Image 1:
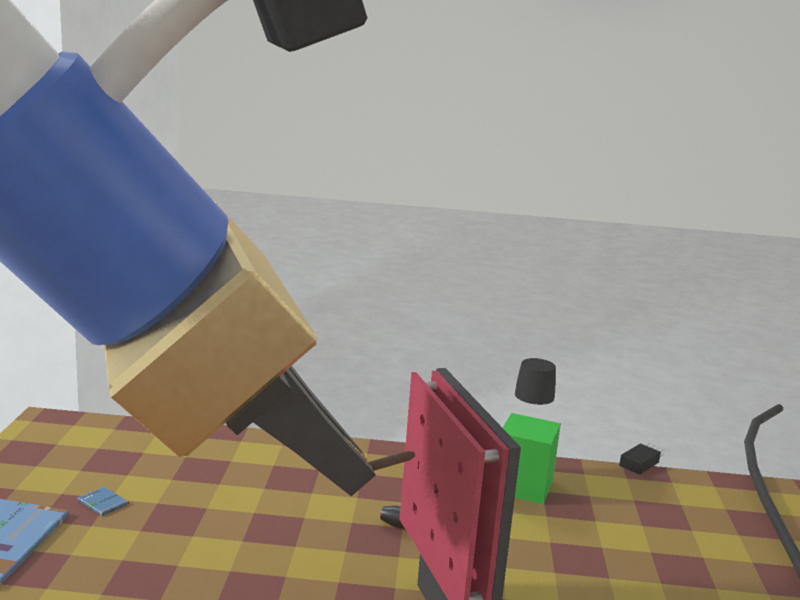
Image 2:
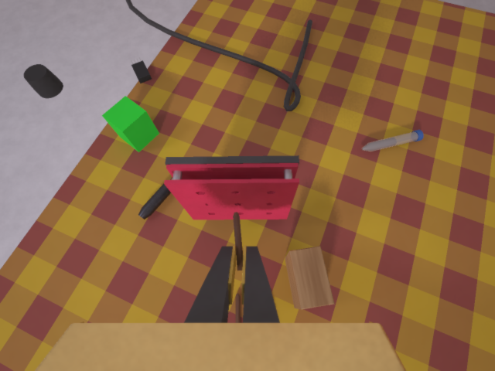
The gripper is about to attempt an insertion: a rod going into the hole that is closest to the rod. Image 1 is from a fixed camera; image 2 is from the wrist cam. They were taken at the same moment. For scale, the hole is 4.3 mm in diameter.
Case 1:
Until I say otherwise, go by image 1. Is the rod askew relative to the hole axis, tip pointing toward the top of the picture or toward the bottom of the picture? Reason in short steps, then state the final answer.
Tip at [414, 454]
10 mm back along its center line: [392, 460]
If it were straight, that would be at [391, 456]
The difference has a component of 4.1 px toward the bottom of the picture
At about 2.48 px/mm, that's 4.1 / 2.48 = 1.7 mm
Its tail end leans asin(1.7 / 10) = 10° that way, so its tip points toward the top of the picture
=> Up

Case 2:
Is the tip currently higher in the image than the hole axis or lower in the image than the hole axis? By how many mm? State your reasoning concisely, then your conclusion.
Tip at [414, 454], hole at [440, 443]
Gap along the axis ≈ 11.3 mm
Pushed straight in, it lands at [439, 451]
Its miss has a component of 8.0 px toward the bottom of the picture
Scale that way ≈ 2.43 px/mm
Offset = 8.0 / 2.43 = 3.3 mm
=> 3.3 mm lower

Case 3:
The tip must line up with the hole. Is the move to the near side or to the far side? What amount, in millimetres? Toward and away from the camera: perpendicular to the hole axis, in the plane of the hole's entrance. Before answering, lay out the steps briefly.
Image 1: tip at [414, 454], hole at [440, 443]
Image 2: tip at [235, 212], hole at [235, 192]
Let g be the gap along the axis, d the offset away from image 1's camera, and s the offset downward in image 1
s ≈ 3.3 mm
In image 1 it looks 11.2 mm out along the axis: 0.93 g + 0.36 d = 11.2
In image 2 it looks 0.5 mm across the axis (right is positive): -0.82 d + 0.57 s = 0.5
Solving: g = 11.4 mm, d = 1.7 mm
=> 1.7 mm to the near side
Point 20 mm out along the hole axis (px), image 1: [394, 447]
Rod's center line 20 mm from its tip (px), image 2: [238, 245]
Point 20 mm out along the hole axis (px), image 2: [234, 224]
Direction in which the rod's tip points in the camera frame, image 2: [-0.10, -0.96, 0.25]
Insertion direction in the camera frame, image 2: [0.00, -0.93, 0.38]
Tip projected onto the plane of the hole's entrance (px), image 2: [236, 195]

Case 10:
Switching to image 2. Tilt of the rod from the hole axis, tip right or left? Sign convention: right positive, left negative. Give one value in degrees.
-6

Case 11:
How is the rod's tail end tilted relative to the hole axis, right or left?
Right

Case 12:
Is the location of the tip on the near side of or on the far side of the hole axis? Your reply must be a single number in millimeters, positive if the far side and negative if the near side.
+3.7

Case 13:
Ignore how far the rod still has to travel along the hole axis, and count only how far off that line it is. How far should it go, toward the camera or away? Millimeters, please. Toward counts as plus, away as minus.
+3.7 mm
